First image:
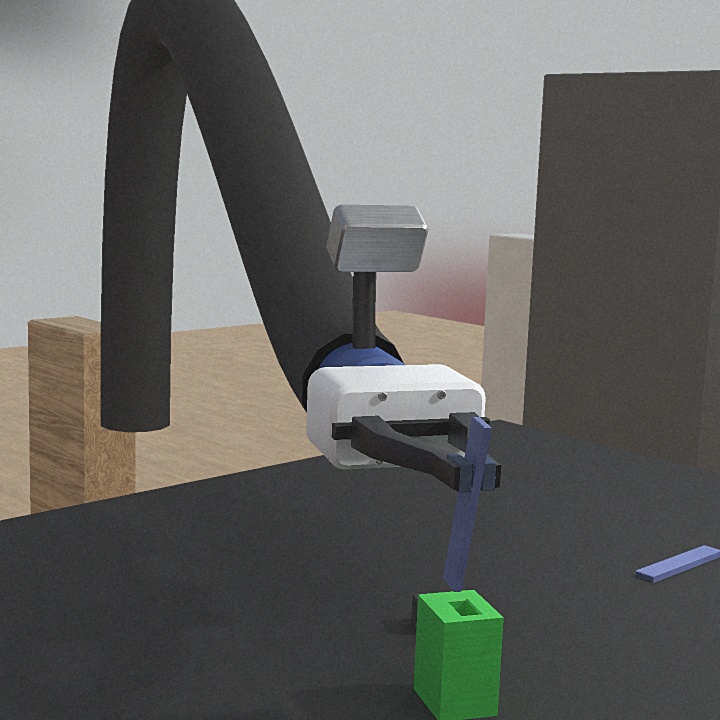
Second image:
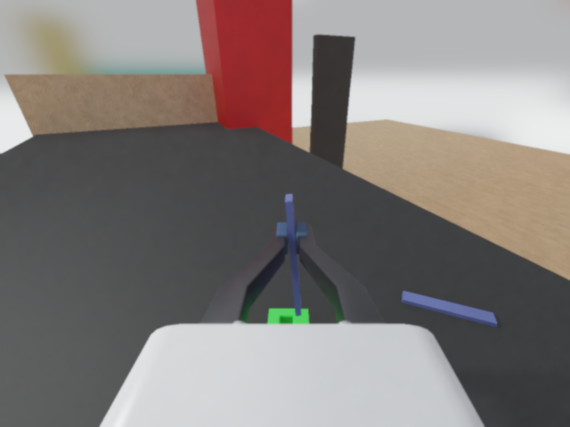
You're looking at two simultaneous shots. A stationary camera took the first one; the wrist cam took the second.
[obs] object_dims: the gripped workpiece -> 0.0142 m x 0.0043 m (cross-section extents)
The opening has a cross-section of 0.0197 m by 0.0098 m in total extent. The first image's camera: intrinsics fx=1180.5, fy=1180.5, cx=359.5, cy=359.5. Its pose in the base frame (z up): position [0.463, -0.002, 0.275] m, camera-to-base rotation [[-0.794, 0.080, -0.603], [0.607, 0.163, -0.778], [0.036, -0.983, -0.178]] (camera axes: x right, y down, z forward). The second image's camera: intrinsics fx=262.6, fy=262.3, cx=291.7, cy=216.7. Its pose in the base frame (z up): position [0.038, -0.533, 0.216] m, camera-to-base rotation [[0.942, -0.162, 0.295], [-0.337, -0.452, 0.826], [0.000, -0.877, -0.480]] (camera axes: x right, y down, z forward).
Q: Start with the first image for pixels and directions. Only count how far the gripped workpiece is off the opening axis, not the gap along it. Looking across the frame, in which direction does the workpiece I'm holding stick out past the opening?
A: To the left.
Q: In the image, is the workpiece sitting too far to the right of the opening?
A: No
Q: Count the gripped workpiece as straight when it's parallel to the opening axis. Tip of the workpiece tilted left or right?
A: Left
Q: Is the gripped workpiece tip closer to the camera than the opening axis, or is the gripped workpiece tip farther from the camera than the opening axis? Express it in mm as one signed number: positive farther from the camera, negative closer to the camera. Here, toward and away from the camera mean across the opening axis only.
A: -7.0
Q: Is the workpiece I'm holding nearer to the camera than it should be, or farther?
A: It's nearer than it should be.
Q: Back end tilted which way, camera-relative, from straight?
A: Toward the camera.
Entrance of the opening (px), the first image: (464, 607)
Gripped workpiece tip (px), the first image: (451, 585)
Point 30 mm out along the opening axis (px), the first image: (467, 549)
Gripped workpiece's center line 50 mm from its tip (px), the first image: (469, 491)
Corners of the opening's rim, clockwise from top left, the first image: (447, 600), (465, 598), (481, 613), (462, 615)
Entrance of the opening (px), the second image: (286, 326)
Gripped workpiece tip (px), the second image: (298, 309)
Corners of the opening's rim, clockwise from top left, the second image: (280, 315), (292, 315), (292, 338), (278, 338)
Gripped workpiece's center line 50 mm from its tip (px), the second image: (293, 248)
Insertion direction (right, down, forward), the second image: [0.00, 0.88, 0.48]
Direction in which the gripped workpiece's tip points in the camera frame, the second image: [0.07, 0.93, 0.37]
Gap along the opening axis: 13.5 mm
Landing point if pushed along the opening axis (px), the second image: (298, 322)
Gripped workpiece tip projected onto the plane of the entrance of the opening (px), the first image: (450, 611)
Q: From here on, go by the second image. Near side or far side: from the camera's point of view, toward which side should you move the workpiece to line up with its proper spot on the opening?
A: Near side
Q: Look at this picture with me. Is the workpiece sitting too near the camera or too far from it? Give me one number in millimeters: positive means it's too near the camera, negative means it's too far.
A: -3.8 mm
